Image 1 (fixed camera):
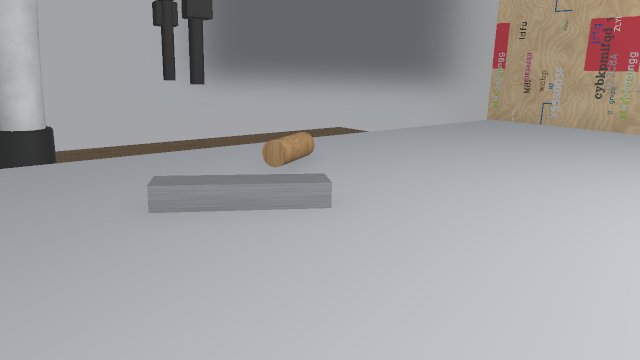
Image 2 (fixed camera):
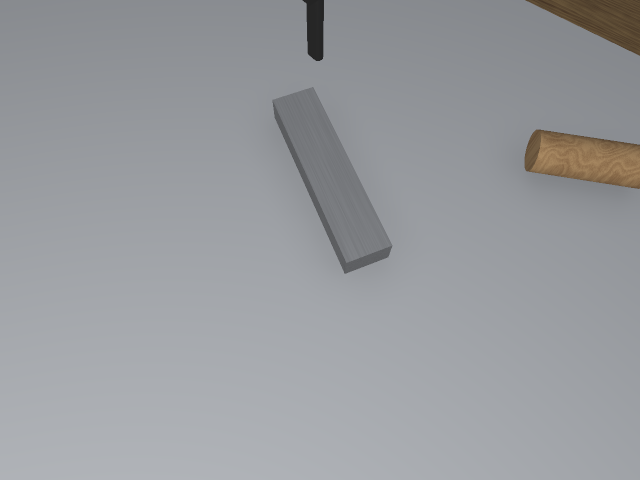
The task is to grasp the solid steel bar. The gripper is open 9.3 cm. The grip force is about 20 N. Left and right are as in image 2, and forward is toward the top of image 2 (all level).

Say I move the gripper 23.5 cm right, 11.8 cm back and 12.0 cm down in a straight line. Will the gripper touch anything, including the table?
Yes
